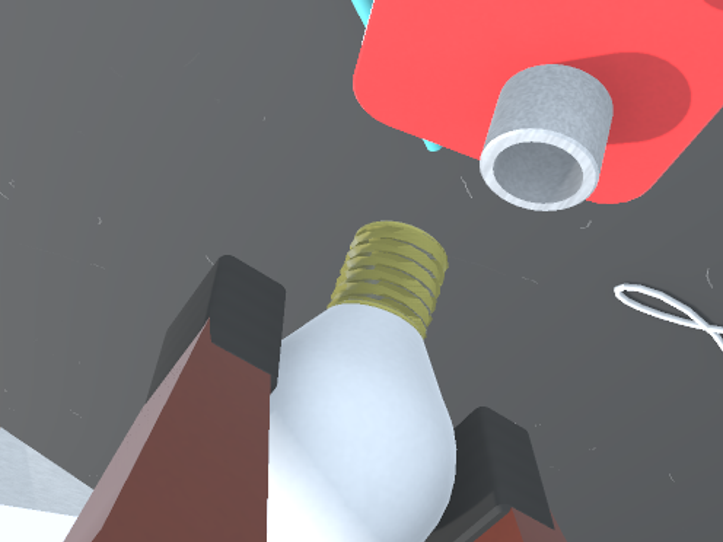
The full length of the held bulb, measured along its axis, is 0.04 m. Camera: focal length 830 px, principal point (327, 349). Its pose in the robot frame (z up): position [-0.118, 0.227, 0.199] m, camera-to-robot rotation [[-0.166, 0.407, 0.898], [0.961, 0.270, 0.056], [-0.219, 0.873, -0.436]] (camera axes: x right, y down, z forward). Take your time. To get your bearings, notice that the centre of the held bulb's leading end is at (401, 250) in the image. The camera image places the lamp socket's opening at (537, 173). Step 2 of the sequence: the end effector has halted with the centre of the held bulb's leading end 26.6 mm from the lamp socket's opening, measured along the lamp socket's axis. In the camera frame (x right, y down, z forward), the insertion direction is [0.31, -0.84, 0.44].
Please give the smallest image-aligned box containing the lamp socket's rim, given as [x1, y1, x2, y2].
[493, 141, 583, 203]

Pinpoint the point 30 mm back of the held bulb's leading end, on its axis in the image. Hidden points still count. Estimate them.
(323, 478)

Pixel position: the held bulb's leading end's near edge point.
(406, 221)

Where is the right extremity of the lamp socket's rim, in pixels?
(581, 185)

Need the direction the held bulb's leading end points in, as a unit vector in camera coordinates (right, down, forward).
[0.31, -0.84, 0.44]

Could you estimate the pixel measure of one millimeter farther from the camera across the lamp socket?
4.8

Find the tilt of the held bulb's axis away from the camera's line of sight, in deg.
56°

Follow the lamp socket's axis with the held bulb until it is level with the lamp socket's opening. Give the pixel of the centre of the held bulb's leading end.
(454, 92)

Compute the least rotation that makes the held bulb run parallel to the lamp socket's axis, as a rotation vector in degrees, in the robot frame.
[0, 0, 0]

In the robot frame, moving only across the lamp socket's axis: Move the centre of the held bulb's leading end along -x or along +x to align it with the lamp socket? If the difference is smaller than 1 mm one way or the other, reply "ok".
+x

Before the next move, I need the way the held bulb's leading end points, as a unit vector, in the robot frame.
[0.00, 0.09, -1.00]

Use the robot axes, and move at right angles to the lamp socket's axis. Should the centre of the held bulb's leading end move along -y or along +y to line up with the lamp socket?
+y

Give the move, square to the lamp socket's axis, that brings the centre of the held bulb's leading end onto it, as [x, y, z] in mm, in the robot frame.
[9.0, 15.6, 1.4]

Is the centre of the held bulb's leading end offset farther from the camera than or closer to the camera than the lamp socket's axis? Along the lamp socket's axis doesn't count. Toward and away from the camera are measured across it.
closer
